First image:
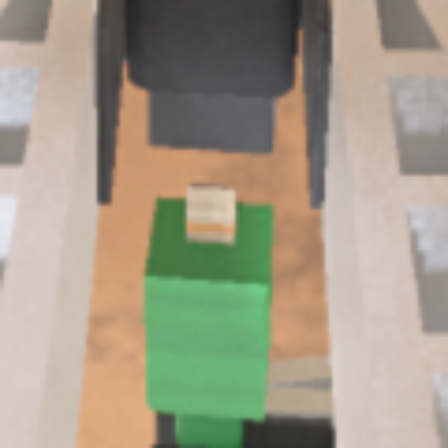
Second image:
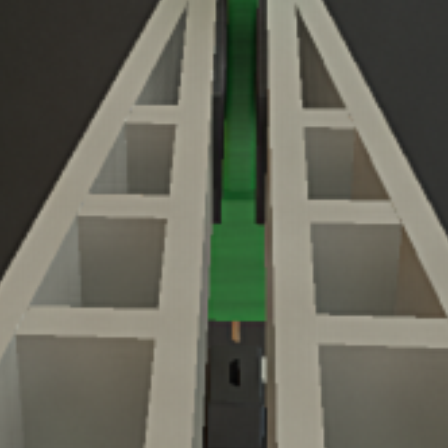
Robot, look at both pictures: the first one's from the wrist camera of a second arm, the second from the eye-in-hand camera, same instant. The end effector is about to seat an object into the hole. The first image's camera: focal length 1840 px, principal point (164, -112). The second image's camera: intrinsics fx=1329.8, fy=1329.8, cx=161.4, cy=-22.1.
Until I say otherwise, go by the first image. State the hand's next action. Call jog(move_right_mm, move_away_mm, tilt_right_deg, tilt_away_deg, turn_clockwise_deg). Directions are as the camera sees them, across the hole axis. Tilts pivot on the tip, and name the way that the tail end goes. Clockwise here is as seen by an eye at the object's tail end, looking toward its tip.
jog(0.2, 0.0, 0, 0, 0)
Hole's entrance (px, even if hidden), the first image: (213, 126)
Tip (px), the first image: (210, 186)
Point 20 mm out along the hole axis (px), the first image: (211, 305)
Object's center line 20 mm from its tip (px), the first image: (210, 357)
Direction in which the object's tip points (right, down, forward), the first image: [-0.01, -0.83, -0.56]
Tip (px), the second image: (235, 330)
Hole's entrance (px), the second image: (234, 372)
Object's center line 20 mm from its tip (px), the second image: (238, 187)
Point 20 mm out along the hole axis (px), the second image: (236, 235)
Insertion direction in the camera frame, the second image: [0.01, 0.88, 0.47]
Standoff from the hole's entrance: 6.3 mm
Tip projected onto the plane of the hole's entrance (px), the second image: (234, 371)
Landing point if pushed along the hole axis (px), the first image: (211, 126)
